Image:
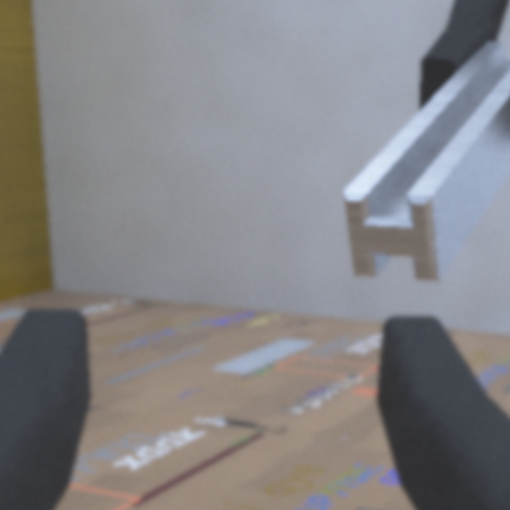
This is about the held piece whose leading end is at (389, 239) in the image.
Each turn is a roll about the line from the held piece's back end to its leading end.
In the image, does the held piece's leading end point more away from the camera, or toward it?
toward
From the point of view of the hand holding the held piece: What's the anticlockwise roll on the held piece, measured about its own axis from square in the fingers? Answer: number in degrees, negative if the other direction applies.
-7
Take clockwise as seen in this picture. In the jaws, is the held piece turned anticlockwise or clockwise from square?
anticlockwise
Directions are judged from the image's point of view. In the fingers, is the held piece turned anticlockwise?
yes
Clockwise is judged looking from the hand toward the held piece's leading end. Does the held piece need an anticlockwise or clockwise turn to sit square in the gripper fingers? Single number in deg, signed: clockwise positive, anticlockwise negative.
-7
